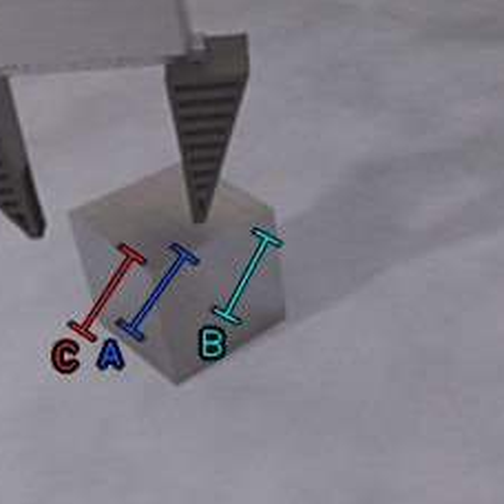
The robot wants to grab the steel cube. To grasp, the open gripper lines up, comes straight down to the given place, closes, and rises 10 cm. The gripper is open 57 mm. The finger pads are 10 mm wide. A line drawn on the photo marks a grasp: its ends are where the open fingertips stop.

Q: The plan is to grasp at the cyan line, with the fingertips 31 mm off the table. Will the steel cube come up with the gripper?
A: No.
